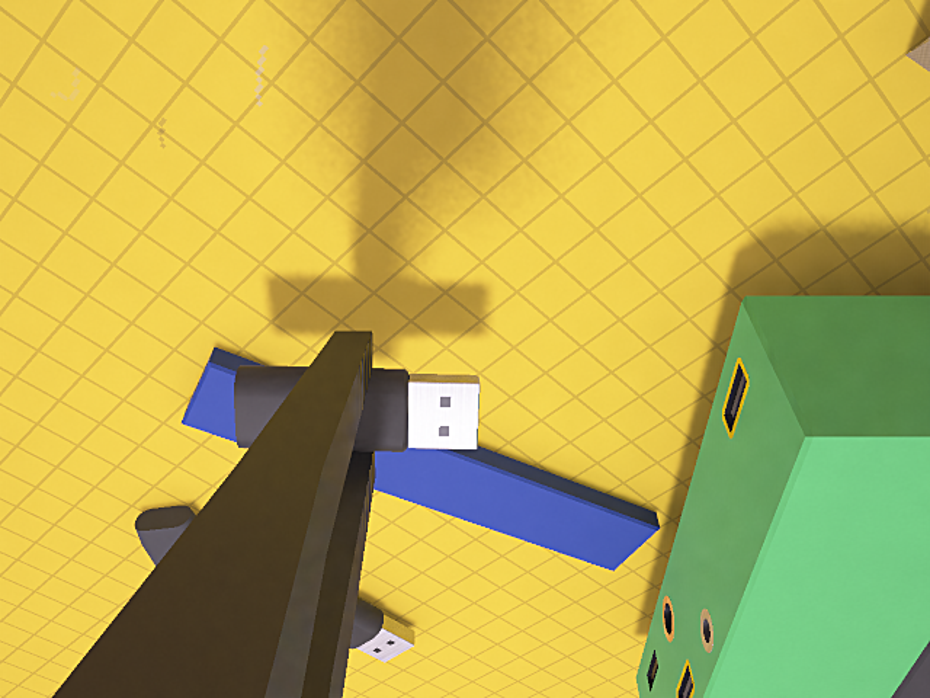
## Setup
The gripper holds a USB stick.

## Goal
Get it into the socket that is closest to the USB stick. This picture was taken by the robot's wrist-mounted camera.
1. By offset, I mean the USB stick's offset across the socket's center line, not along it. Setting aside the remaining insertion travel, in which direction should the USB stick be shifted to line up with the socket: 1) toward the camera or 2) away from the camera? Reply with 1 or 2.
2
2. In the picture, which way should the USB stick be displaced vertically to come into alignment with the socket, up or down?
Up
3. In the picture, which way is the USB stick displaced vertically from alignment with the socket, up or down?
Down
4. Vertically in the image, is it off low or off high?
Low
